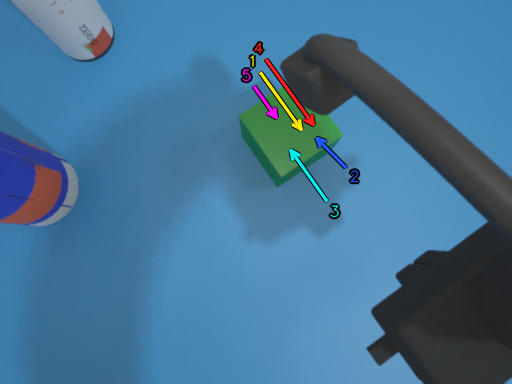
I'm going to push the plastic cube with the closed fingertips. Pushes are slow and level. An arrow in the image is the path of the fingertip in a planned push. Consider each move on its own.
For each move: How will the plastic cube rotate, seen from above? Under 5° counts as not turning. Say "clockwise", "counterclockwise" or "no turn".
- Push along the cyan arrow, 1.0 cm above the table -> no turn
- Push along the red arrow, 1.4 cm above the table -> clockwise
